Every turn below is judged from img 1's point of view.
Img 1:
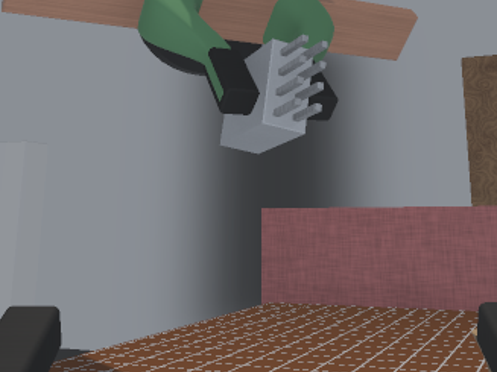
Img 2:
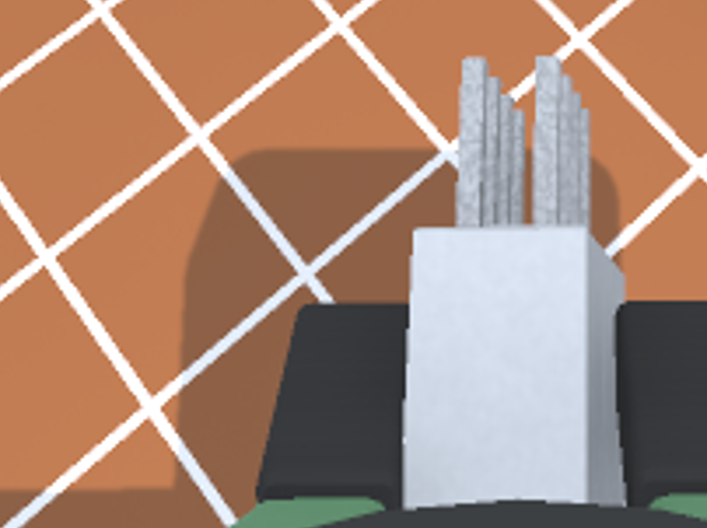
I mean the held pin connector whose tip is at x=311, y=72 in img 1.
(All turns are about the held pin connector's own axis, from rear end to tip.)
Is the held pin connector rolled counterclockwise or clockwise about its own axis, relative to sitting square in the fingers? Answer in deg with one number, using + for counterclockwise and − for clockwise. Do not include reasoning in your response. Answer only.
-9.8
